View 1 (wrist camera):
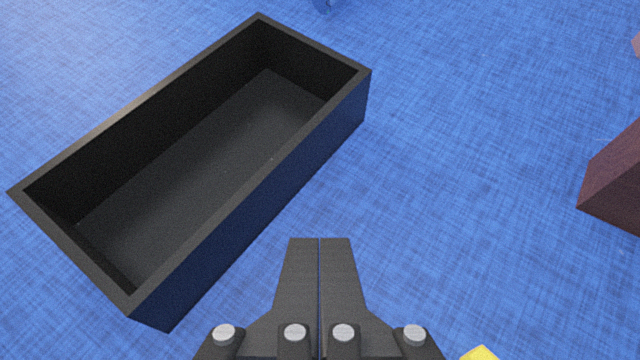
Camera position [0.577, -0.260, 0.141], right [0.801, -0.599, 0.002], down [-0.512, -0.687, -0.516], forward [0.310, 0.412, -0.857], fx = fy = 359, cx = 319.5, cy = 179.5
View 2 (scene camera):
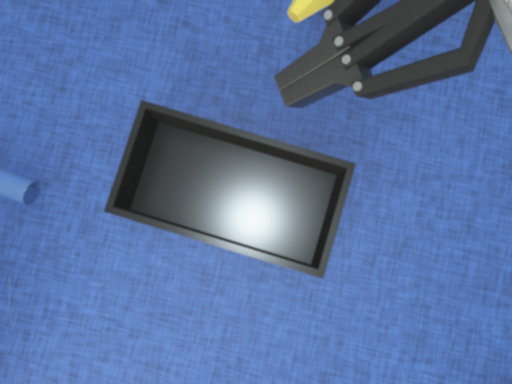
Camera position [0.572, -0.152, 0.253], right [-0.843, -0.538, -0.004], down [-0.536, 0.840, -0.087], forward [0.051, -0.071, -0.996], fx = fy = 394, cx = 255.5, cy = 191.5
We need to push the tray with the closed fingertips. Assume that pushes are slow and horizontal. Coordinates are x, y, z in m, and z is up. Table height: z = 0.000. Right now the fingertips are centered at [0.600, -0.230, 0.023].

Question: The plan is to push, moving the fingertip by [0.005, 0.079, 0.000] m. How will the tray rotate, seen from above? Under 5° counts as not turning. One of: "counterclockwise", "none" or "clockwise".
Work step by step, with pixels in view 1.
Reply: The push goes from [319, 265] to [219, 115].
In view 1, it goes mostly up.
The center of mass is at [222, 155]. Projected to the push's height, it's at [216, 140].
The push's line passes right of the center of mass.
Pushing up, right of the center of mass, turns it counterclockwise.
Answer: counterclockwise

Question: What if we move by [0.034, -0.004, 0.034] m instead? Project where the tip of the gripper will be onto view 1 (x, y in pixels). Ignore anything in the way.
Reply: [426, 167]
